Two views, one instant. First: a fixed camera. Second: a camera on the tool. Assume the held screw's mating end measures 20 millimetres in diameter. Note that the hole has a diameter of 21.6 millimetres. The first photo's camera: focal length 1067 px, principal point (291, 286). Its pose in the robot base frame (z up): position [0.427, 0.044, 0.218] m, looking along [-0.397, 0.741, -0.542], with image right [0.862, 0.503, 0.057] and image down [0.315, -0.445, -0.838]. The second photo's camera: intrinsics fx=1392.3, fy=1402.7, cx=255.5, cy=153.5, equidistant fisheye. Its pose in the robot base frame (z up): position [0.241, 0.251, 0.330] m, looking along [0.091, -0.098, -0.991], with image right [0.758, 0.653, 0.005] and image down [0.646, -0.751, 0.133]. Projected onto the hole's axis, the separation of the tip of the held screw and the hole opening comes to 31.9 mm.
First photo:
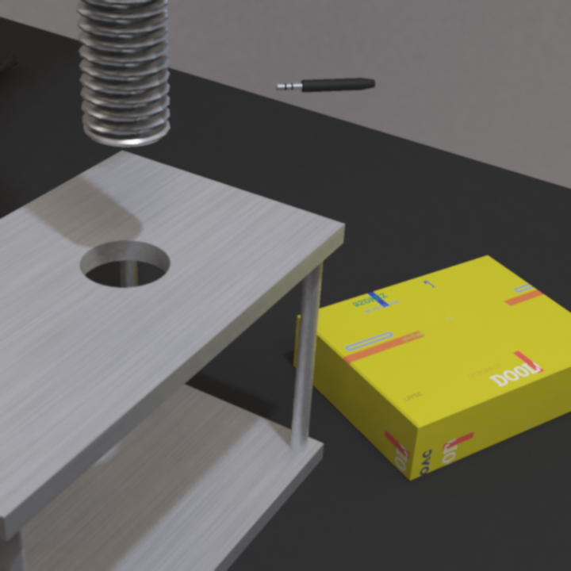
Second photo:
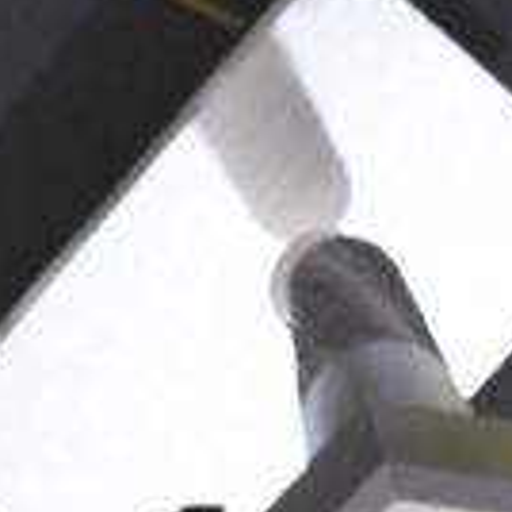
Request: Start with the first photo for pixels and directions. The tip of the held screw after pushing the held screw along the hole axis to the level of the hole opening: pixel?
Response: (130, 249)
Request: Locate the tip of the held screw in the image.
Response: (126, 129)
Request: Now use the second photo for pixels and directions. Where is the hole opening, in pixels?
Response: (326, 287)
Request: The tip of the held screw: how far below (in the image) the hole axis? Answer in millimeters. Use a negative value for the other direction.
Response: -6.4
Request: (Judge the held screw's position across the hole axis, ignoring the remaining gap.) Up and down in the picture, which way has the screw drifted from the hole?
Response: Up
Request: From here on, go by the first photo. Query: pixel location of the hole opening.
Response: (125, 263)
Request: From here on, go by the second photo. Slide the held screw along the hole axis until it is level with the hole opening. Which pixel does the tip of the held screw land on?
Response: (334, 252)
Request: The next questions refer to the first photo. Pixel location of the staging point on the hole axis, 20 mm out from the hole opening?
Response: (122, 189)
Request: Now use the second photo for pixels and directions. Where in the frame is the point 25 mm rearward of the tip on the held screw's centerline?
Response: (358, 334)
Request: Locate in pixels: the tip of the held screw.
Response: (346, 293)
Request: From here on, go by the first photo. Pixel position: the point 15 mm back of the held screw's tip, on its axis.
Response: (124, 67)
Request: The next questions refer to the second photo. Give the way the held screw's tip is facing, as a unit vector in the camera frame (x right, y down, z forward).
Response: [0.00, -0.13, 0.99]
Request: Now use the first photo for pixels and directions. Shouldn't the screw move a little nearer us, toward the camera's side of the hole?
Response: Yes
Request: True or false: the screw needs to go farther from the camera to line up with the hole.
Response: False
